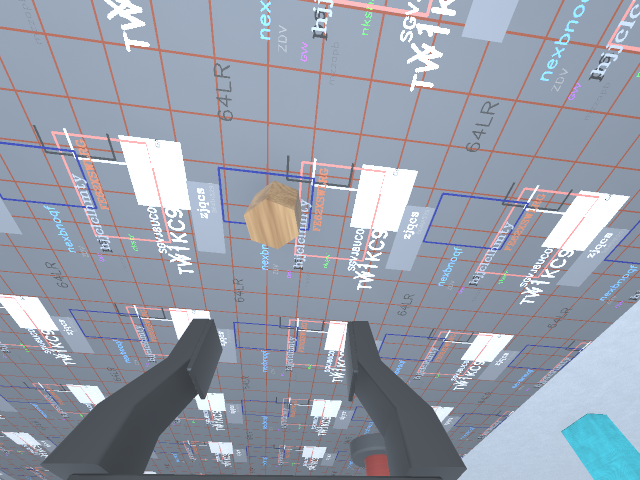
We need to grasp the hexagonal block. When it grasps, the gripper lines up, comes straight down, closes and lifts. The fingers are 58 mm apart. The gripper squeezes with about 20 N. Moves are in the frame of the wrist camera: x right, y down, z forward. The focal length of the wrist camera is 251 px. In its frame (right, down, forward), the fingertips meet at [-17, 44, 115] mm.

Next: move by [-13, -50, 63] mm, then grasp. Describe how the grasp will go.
It's held firmly, and lifts cleanly.

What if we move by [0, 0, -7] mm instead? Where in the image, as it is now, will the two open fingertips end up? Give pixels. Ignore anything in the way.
[212, 340] and [347, 342]

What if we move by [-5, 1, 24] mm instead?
[227, 320] and [332, 321]

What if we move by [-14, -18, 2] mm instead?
[191, 294] and [316, 296]
